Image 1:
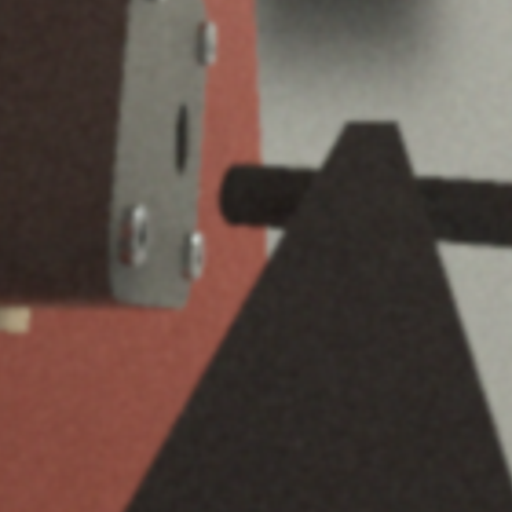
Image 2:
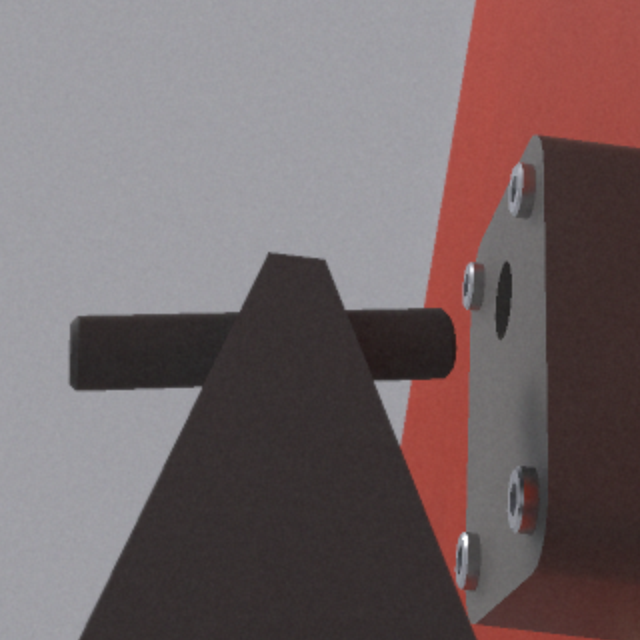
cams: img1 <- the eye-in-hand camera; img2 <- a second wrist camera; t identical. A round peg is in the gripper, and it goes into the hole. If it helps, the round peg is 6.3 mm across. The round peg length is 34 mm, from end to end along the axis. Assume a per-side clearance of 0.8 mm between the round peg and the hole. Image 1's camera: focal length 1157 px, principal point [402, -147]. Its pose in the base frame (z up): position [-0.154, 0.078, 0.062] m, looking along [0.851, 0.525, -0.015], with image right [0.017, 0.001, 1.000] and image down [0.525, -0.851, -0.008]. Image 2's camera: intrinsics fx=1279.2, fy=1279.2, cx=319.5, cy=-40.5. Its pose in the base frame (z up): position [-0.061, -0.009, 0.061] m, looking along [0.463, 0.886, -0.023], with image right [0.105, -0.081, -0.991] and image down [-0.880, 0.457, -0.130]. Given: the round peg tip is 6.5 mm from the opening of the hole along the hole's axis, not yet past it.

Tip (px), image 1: [227, 193]
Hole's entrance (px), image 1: [182, 139]
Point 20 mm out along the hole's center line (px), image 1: [363, 138]
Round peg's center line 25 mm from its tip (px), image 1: [470, 211]
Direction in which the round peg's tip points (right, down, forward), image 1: [-0.98, -0.01, 0.22]
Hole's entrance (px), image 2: [503, 300]
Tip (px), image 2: [448, 343]
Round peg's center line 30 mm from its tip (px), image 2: [118, 352]
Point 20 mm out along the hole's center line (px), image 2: [304, 275]
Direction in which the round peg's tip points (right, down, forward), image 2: [0.98, 0.04, 0.21]
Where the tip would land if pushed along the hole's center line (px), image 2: [518, 351]
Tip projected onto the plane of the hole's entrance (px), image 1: [163, 193]
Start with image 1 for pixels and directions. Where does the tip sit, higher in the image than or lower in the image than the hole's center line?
Lower
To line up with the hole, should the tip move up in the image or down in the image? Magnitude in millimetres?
Up, 6 mm
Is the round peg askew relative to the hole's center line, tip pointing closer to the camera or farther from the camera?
Farther
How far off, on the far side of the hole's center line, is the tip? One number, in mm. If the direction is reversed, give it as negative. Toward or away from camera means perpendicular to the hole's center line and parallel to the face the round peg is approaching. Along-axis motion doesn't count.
-8
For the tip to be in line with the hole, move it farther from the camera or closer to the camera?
Farther
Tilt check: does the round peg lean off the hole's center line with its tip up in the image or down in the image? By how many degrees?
Up, 3.9°
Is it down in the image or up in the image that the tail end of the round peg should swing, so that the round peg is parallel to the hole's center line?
Up
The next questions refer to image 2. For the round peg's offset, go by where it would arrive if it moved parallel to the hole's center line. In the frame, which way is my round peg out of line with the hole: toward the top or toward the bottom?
bottom
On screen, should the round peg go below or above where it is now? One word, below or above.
above
